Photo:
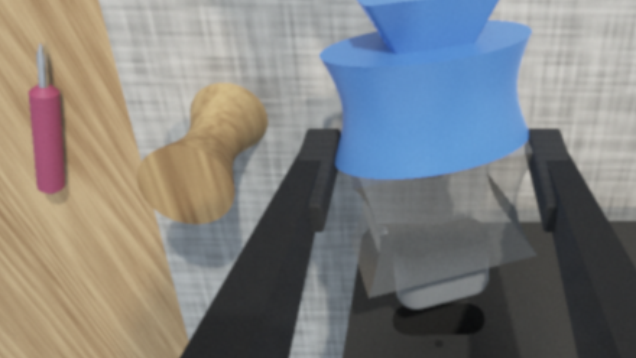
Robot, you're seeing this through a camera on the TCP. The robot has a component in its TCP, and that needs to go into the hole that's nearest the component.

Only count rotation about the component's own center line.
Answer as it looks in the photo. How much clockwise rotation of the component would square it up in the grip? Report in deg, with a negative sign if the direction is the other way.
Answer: 17.3

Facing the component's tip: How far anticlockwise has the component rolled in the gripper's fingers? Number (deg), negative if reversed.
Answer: -17.3

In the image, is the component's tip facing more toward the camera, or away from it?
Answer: away

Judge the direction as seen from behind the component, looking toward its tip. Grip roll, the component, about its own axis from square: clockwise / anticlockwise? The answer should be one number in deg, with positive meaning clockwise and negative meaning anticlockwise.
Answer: -17.3
